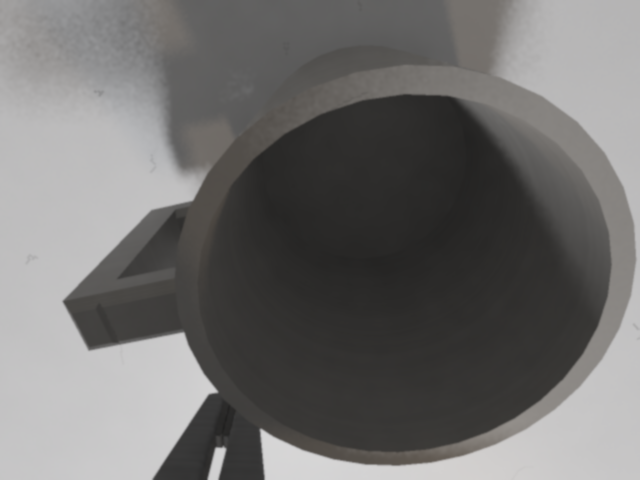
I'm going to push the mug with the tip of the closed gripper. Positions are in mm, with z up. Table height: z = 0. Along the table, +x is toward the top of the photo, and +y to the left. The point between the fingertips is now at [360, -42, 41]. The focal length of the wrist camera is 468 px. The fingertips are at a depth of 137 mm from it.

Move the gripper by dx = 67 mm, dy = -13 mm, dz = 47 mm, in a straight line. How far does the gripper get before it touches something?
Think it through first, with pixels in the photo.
Path of the gripper's tip: [233, 398] to [226, 274]
Height above the table: 41 mm to 89 mm
After 36 mm, a finger hits the mug at [269, 433].
Answer: About 36 mm

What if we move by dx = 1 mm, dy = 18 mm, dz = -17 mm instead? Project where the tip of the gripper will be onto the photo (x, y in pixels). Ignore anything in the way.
[186, 358]

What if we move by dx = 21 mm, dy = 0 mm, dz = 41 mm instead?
[186, 468]

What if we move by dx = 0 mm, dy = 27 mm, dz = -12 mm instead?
[156, 371]

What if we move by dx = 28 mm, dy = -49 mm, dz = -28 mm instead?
[394, 270]

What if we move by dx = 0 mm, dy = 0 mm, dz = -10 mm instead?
[239, 375]

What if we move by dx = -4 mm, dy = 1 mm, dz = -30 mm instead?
[248, 346]
